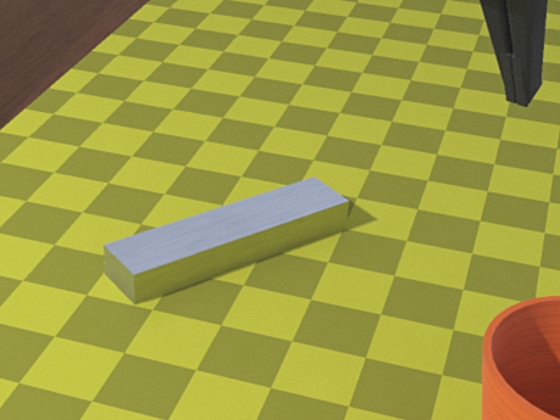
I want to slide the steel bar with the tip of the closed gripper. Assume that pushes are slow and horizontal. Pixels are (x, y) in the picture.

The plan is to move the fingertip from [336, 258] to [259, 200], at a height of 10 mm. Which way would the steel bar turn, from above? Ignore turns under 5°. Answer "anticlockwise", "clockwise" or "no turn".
anticlockwise
